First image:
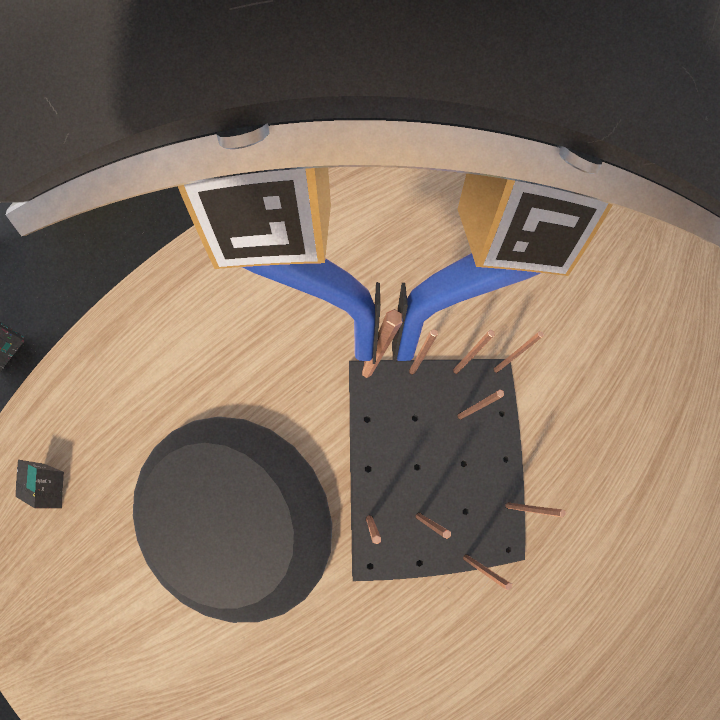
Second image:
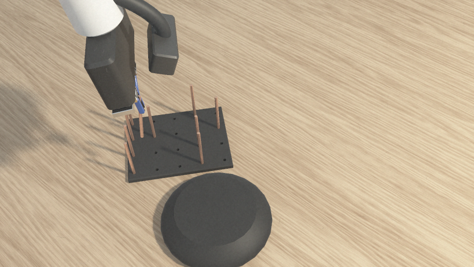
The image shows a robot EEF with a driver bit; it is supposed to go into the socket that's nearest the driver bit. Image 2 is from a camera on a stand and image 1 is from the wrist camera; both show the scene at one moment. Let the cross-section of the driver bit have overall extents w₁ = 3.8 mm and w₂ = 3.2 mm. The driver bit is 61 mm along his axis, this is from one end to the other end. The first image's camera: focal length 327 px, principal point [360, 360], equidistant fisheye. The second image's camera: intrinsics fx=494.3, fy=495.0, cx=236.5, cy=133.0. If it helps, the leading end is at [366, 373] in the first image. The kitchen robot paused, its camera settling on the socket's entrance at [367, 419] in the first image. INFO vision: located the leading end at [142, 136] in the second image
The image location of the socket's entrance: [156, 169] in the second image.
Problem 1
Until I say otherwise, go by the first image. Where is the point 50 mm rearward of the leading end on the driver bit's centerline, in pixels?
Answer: [386, 333]
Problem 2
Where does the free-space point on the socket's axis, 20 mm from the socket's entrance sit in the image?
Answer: [368, 413]
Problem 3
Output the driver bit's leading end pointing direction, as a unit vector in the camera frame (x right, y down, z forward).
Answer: [-0.07, 0.22, 0.97]
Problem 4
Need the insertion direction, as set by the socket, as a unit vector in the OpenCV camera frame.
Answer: [-0.02, 0.33, 0.94]
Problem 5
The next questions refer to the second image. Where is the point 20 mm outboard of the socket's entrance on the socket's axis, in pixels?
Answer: [154, 159]
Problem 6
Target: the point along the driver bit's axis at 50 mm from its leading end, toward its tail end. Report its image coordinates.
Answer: [139, 103]
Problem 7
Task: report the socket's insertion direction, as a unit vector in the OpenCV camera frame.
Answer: [0.03, 0.66, 0.75]
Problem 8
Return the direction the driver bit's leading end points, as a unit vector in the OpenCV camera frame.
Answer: [-0.08, 0.71, 0.70]
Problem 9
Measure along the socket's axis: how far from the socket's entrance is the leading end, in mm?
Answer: 66.2 mm
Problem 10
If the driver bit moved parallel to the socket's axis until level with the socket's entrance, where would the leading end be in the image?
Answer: [151, 172]
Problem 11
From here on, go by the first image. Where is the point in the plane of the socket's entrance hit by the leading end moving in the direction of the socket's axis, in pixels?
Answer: [362, 406]
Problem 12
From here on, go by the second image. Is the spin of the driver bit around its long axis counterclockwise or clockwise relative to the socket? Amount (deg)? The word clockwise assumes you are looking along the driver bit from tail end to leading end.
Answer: Hard to tell from this view: probably between 10 degrees clockwise and 26 degrees counterclockwise. A closer look or another angle would help.
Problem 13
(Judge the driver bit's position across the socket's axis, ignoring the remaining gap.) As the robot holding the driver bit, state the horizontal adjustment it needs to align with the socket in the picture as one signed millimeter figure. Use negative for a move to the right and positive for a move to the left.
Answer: -7.6 mm
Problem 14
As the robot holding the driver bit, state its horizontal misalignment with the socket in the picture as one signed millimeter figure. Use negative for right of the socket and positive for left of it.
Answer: +7.6 mm
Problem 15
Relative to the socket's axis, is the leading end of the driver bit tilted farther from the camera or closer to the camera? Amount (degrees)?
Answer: Closer, 2 degrees
